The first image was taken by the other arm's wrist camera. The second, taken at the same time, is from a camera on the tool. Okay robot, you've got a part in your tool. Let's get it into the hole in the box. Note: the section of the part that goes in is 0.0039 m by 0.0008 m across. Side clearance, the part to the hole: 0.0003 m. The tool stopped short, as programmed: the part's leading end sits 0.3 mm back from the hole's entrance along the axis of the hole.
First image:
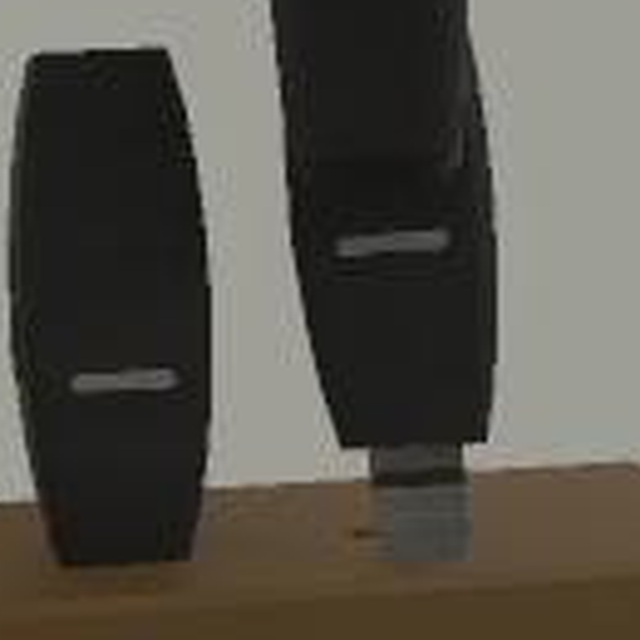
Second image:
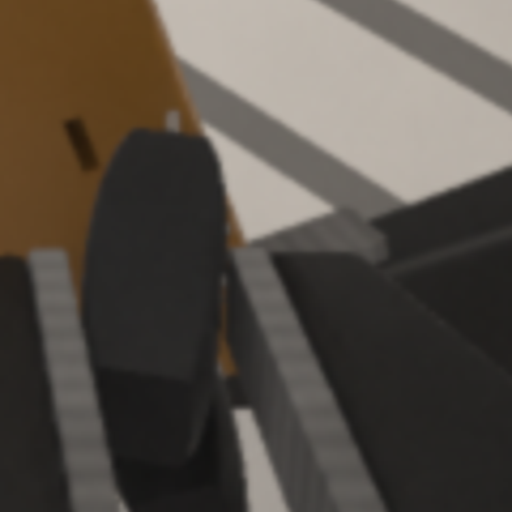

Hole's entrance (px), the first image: [396, 531]
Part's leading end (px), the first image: [425, 560]
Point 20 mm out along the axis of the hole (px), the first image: [380, 99]
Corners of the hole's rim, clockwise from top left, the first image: [345, 531], [437, 525], [448, 531], [354, 538]
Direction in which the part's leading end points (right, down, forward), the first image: [0.05, 0.99, -0.15]
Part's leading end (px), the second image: [173, 130]
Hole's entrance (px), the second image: [82, 145]
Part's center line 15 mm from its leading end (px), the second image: [156, 265]
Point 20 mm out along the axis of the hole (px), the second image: [107, 324]
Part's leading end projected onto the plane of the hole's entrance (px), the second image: [172, 128]
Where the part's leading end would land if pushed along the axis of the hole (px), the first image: [426, 568]

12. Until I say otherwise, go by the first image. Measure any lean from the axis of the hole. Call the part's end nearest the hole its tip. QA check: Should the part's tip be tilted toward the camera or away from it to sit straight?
The tip should be tilted 11° away from the camera.

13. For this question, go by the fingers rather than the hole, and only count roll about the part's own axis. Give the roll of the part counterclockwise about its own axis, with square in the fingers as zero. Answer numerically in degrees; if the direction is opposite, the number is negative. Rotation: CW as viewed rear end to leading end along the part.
1

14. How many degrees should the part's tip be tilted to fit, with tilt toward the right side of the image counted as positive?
-3°

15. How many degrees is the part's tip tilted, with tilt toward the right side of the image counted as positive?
3°

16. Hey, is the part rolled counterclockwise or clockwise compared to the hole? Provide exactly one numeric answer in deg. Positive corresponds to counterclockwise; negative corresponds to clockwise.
-21

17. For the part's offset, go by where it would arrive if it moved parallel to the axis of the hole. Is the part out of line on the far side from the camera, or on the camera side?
On the camera side, 6.3 mm.

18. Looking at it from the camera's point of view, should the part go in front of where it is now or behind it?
behind

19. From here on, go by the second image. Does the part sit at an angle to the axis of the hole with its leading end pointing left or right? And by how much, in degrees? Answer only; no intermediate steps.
12° right
